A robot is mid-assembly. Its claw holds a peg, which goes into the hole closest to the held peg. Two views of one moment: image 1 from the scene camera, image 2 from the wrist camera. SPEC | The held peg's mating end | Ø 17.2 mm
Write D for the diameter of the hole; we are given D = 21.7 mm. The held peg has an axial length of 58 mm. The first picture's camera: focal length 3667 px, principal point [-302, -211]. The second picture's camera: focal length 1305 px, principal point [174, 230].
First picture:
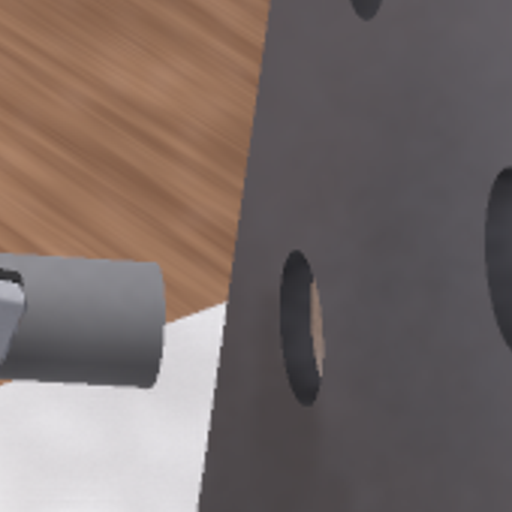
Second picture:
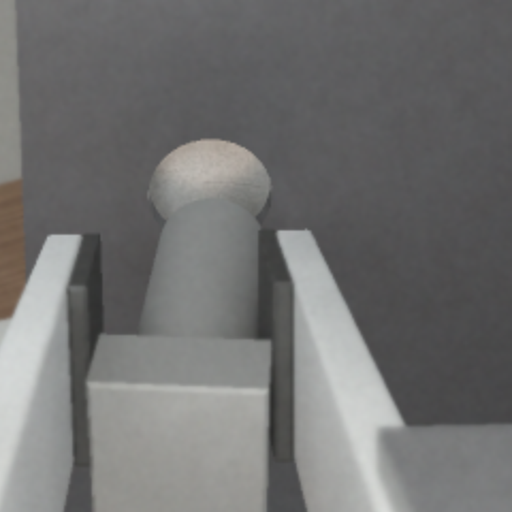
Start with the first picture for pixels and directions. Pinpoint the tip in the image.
[152, 325]

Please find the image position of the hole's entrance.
[300, 328]

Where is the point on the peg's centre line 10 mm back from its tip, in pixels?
[81, 320]

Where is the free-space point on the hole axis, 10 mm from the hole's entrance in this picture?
[230, 332]

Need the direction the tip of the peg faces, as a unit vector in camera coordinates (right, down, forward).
[1.00, 0.07, 0.06]

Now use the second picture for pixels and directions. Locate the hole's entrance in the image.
[210, 195]

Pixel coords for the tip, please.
[212, 247]

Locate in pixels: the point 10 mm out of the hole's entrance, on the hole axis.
[211, 223]

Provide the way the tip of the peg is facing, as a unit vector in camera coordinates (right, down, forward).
[0.10, -0.44, 0.89]

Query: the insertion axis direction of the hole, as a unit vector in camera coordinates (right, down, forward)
[0.00, -0.49, 0.87]

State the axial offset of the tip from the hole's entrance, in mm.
21.1

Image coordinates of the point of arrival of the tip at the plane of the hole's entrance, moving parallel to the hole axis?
[209, 186]

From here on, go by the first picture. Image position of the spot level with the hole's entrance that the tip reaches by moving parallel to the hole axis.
[302, 318]

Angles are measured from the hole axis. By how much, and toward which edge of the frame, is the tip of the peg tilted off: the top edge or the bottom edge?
6° toward the bottom edge

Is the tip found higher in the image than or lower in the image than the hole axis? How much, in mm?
1.4 mm higher

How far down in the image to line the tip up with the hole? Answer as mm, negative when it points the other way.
1.4

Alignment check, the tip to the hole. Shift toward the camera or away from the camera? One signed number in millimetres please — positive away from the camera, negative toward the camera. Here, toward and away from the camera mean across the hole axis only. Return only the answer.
1.0
